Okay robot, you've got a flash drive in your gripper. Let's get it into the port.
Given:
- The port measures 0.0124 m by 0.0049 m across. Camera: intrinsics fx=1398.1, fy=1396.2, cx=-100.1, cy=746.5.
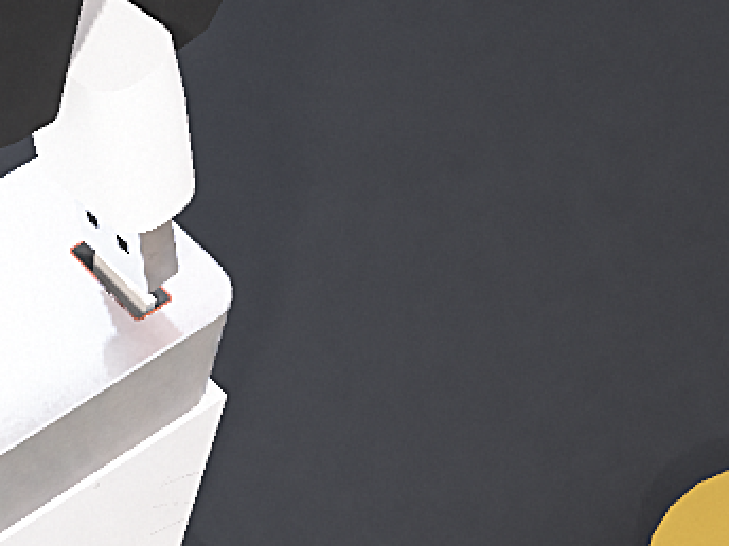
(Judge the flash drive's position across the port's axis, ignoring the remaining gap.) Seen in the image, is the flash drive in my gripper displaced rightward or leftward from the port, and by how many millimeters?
Rightward, 0.8 mm
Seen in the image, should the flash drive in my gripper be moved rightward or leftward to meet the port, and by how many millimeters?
Leftward, 0.8 mm
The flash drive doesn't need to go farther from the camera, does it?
Yes, it does.
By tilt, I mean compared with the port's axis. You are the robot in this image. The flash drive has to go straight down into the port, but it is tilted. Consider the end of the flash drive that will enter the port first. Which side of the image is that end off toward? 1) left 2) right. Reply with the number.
2
